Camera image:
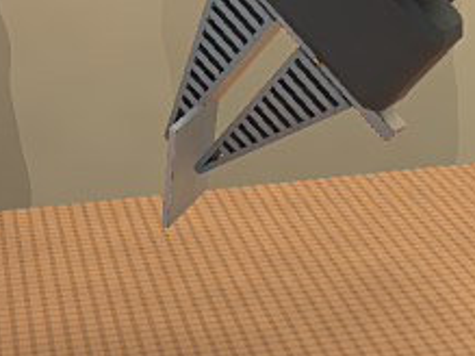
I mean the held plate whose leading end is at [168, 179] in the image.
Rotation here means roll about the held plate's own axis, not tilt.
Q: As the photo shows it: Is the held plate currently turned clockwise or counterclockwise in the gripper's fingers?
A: counterclockwise
